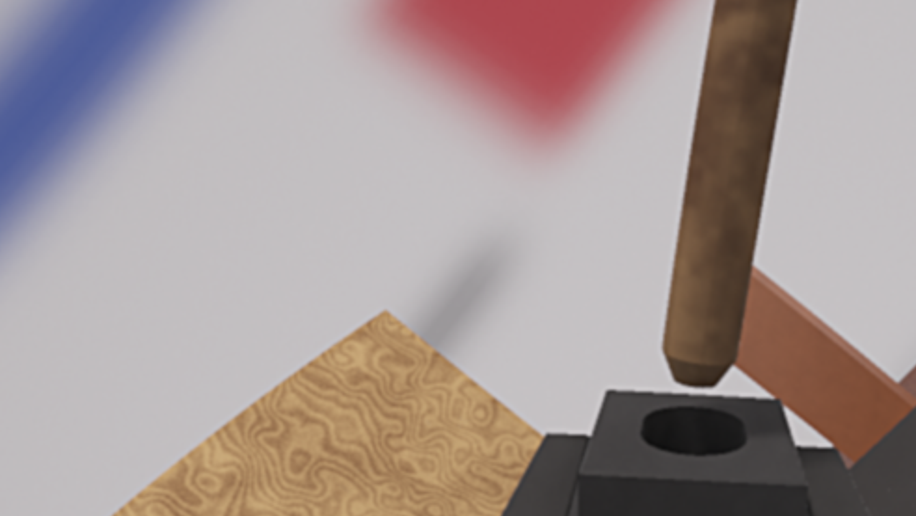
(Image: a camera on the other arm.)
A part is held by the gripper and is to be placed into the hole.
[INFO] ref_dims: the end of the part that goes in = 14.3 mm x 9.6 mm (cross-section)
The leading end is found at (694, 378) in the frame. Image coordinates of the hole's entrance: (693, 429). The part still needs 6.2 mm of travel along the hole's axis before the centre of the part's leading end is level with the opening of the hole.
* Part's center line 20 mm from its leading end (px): (718, 225)
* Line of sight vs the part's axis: 73 degrees
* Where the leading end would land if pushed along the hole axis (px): (692, 422)
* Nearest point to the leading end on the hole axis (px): (696, 383)
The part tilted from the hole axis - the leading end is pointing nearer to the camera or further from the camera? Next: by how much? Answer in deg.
0 degrees
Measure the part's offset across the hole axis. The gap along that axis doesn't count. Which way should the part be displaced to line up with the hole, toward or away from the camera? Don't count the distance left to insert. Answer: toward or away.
toward
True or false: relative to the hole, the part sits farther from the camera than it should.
True
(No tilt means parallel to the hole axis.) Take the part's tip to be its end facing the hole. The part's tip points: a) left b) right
a
